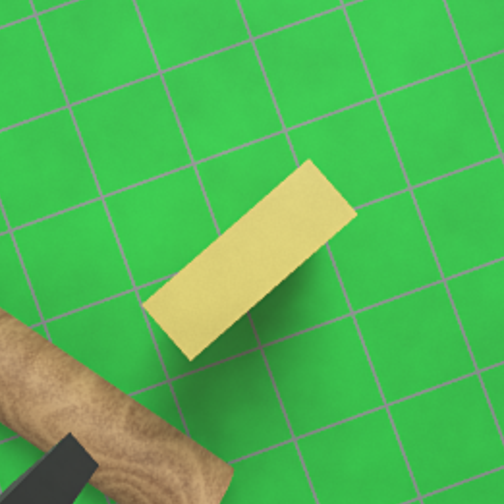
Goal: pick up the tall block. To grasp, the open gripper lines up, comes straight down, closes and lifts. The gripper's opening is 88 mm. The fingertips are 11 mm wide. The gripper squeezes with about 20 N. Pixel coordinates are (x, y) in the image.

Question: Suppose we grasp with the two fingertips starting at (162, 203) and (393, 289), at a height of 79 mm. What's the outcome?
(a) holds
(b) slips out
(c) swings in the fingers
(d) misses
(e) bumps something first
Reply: a
